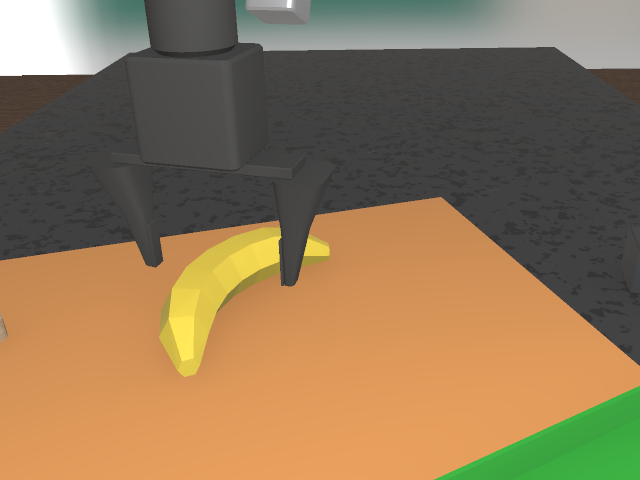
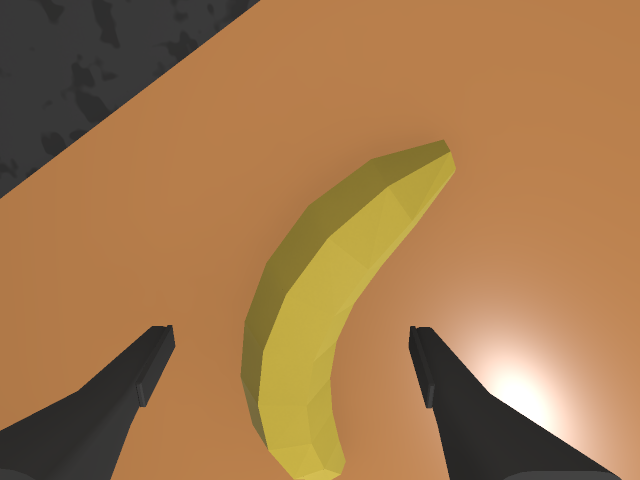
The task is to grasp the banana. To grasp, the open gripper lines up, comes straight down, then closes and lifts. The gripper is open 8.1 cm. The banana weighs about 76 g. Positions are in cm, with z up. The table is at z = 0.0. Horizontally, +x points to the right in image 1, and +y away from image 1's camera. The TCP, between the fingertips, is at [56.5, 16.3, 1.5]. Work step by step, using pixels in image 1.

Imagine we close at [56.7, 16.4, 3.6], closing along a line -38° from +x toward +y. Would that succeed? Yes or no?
Open fingertips: [174, 223] and [271, 261]
Their height above the table: 3.6 cm
Way in: clear.
Between the pads: nothing. They close 0.8 cm short of it.
Answer: No
